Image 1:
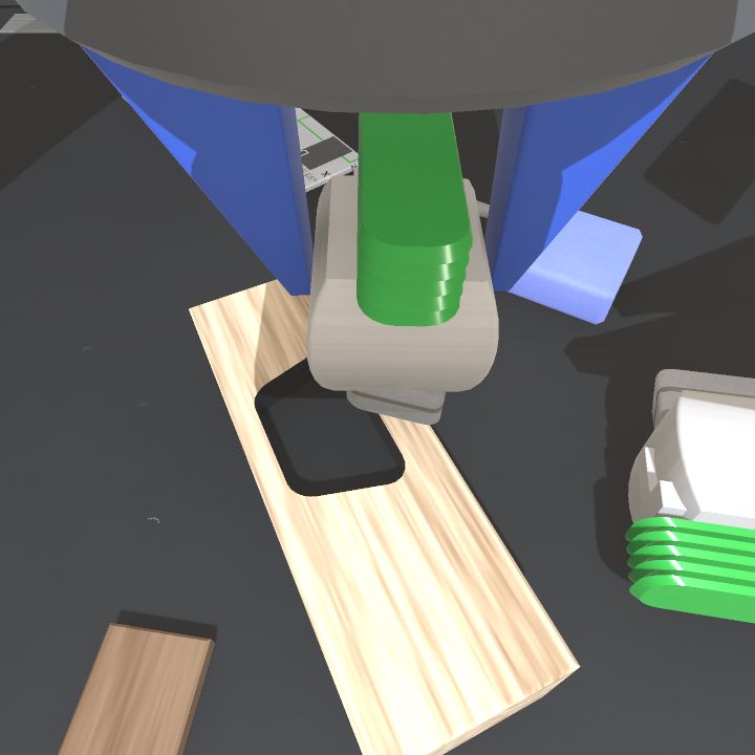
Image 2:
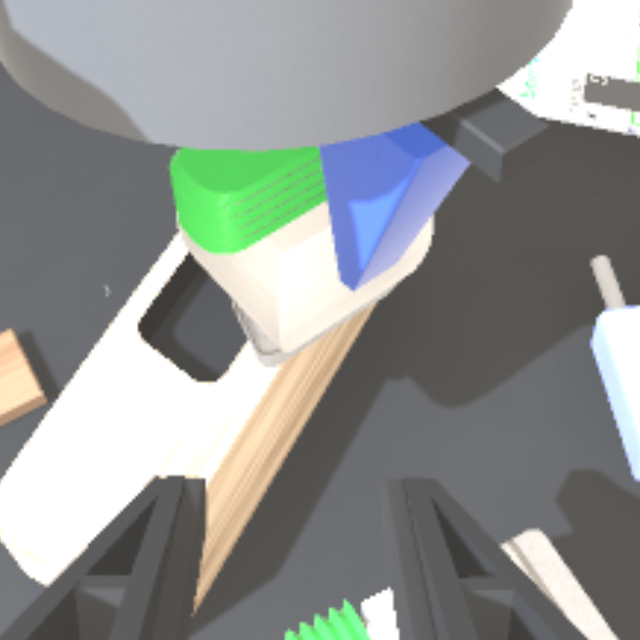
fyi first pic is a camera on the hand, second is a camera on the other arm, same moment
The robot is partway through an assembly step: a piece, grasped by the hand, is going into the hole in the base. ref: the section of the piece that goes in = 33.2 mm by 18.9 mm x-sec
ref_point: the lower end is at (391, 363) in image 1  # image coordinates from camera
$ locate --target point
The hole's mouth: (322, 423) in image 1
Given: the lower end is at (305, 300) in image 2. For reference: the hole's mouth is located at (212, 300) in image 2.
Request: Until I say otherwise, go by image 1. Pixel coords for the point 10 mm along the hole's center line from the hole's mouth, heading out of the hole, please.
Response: (318, 395)
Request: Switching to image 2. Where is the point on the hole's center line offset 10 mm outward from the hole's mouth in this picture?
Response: (205, 269)
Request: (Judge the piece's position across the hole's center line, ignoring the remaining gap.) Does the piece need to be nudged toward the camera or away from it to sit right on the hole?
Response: Away from it
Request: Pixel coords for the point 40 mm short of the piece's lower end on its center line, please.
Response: (302, 159)
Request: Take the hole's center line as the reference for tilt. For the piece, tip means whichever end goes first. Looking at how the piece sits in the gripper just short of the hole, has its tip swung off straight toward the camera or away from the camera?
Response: Its tip has swung 2° away from the camera.
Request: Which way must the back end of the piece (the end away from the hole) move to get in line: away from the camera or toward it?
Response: Away from the camera
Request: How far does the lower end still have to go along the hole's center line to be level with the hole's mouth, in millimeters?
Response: 3.1 mm
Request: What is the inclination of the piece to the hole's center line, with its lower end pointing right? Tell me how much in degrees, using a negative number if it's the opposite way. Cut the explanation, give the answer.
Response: -3
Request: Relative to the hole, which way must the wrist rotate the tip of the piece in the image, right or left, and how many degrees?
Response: Right, 3 degrees
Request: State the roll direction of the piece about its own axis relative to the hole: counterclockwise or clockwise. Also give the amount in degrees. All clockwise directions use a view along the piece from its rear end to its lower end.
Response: clockwise, 25°
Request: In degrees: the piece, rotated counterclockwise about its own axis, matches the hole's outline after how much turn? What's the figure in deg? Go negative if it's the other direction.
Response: +25
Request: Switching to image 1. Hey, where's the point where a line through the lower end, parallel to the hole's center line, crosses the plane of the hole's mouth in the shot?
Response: (391, 372)
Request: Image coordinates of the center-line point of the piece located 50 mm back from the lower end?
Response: (410, 154)
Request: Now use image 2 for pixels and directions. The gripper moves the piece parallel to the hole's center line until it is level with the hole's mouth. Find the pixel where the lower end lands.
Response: (306, 309)
